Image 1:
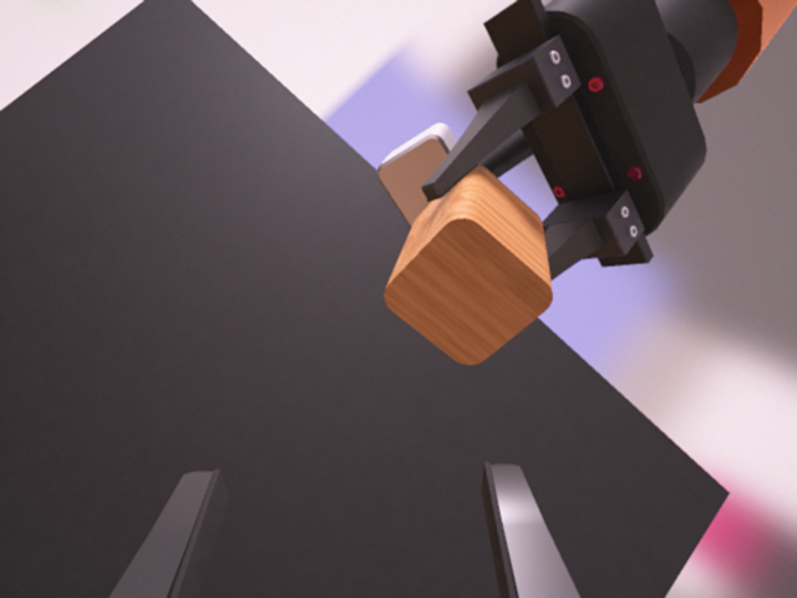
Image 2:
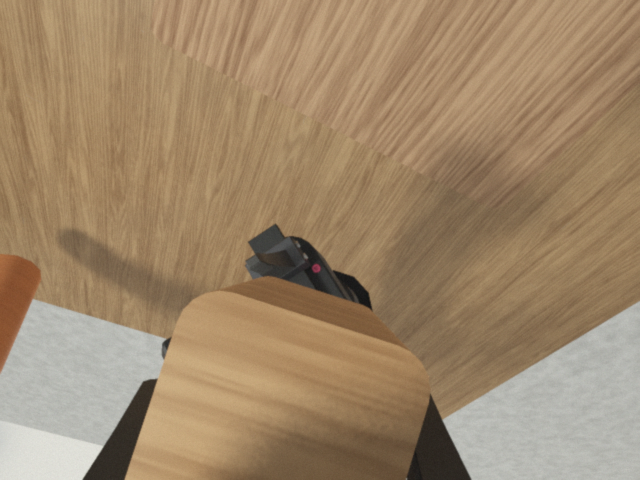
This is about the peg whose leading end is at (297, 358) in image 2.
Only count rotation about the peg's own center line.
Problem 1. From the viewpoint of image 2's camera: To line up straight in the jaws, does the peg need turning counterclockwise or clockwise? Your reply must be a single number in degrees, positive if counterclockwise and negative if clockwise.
19
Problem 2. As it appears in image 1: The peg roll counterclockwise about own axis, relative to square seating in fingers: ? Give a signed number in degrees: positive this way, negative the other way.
19
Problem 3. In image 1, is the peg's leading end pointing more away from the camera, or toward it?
Toward
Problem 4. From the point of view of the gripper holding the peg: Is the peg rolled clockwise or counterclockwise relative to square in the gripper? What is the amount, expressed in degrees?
Clockwise, 19 degrees
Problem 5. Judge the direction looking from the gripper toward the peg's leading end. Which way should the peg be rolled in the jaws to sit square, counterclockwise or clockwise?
Counterclockwise
